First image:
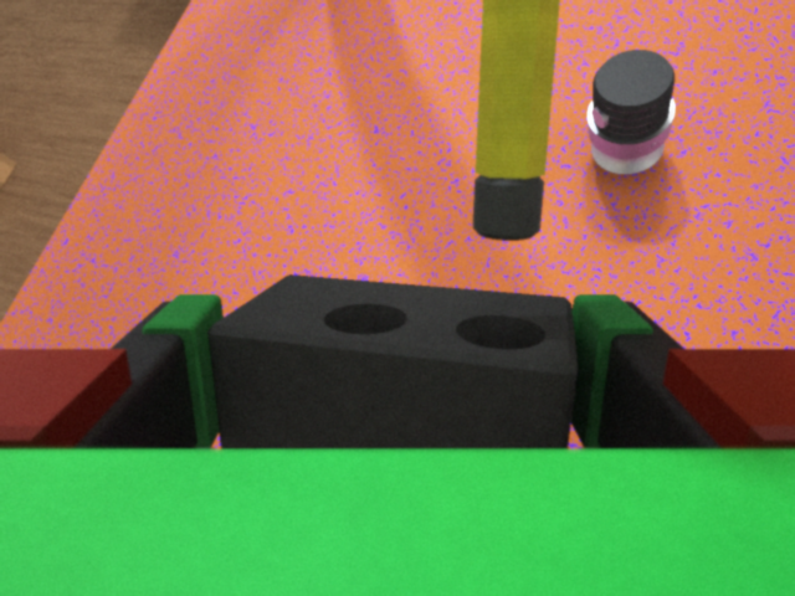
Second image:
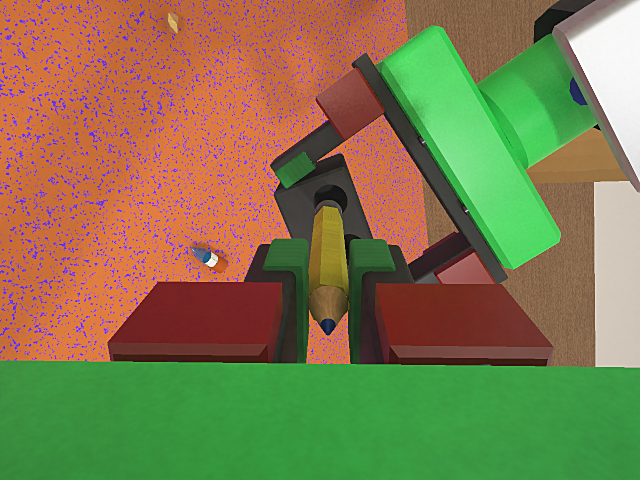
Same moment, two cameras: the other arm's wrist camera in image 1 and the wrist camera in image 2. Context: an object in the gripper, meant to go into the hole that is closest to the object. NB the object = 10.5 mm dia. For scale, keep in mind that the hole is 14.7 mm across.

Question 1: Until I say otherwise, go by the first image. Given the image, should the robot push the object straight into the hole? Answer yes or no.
Yes. It's lined up and straight, so slide it straight in.
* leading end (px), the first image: (505,234)
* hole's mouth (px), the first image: (500,331)
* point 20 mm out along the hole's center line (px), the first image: (508,210)
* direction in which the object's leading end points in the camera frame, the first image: [0.00, 0.94, 0.33]
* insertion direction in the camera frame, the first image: [0.00, 0.94, 0.33]
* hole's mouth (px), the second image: (330,201)
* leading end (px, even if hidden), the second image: (328,212)
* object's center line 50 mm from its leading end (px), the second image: (328,256)
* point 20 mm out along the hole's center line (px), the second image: (330,213)
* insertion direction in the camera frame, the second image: [0.02, -0.31, 0.95]
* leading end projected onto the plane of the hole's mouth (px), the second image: (328,202)
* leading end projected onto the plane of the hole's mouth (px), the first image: (499,329)
